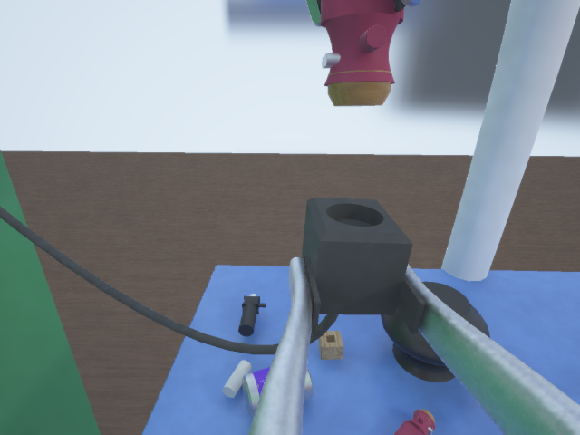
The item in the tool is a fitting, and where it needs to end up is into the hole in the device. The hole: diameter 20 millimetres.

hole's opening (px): (354, 214)
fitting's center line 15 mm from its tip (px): (360, 54)
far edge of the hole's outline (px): (355, 204)
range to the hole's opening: 11.8 cm
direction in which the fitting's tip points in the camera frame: [0.02, 0.96, 0.29]
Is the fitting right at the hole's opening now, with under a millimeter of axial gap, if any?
no
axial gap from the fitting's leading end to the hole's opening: 35.4 mm
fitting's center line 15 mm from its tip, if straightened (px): (365, 53)
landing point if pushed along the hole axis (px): (343, 207)
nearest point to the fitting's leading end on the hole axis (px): (371, 108)
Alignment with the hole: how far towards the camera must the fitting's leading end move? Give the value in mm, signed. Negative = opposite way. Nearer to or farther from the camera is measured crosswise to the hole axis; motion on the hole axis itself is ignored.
+4.7
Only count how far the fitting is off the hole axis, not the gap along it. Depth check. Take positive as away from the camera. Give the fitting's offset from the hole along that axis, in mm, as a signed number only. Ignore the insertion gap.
+4.7
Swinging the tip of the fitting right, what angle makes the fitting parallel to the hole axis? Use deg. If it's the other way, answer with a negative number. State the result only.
-6
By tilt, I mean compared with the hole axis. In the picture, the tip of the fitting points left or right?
right
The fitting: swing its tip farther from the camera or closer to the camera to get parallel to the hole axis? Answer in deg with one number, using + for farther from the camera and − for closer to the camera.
+6
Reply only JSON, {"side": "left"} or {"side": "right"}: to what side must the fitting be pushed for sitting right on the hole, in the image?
{"side": "right"}
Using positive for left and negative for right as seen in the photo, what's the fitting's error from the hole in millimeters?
+4.3 mm
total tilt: 9 degrees
